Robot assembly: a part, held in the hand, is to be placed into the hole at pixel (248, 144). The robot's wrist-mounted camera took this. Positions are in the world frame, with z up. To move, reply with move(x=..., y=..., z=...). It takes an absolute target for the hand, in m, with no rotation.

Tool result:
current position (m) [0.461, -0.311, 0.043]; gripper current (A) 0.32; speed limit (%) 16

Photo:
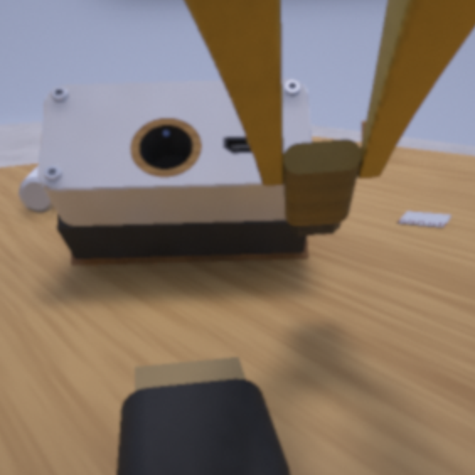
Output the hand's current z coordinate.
0.043
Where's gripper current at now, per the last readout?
0.32 A
